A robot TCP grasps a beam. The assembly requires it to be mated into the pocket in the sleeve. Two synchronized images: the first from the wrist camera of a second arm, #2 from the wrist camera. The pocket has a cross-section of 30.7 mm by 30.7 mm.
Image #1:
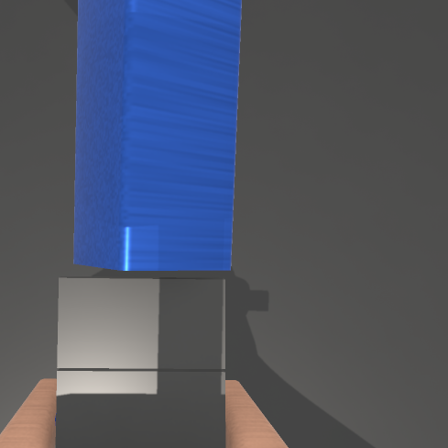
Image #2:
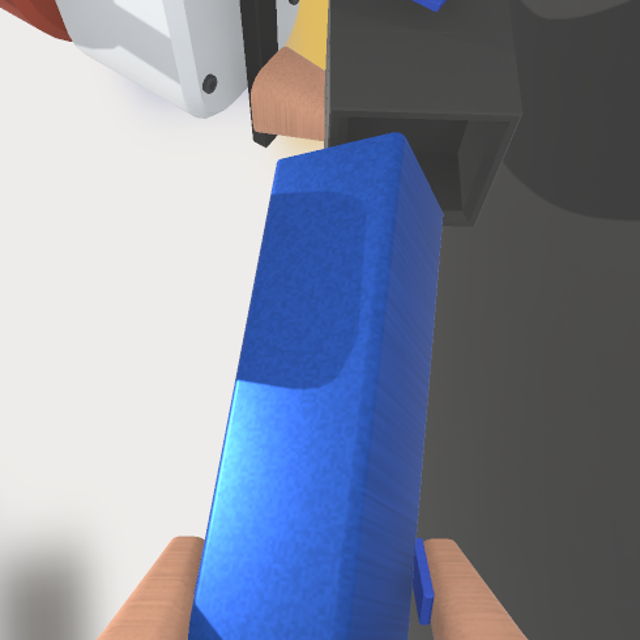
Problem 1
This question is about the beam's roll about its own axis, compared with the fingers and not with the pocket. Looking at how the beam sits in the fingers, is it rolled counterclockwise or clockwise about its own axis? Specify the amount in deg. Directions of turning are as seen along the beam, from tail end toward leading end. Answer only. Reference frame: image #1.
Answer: 28° counterclockwise
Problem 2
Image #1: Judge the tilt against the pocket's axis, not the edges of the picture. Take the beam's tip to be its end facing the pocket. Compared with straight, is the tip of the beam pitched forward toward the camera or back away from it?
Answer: The tip is pitched back away from the camera.
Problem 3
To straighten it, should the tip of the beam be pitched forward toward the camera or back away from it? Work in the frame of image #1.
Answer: The tip should be pitched forward toward the camera.
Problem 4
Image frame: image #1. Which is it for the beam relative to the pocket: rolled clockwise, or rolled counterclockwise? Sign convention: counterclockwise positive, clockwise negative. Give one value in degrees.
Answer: +28
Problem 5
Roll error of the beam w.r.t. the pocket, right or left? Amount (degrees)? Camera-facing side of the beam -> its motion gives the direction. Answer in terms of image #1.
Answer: 28° right
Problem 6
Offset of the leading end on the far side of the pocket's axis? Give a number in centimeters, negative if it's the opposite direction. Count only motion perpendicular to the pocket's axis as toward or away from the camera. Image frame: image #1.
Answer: -1.10
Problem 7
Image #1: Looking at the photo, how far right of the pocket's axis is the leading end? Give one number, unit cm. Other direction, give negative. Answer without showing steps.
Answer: +0.20
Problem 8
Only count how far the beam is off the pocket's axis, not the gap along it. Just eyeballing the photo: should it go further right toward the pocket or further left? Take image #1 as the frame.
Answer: It should go further left.
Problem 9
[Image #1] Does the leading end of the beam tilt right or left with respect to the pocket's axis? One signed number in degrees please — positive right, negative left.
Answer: -1
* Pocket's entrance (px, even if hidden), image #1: (140,280)
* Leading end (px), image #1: (148,266)
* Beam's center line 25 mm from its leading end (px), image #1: (151,165)
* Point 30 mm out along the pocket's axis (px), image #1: (141,172)
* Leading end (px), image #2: (362,190)
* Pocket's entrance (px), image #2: (411,175)
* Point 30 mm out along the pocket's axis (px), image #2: (417,292)
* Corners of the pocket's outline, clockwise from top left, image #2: (348,124), (497,128), (462,217), (340,214)
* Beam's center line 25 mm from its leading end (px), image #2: (349,287)
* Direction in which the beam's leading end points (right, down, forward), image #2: [0.13, -0.93, 0.34]
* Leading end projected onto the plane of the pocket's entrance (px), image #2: (362,179)
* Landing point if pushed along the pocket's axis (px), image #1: (148,278)
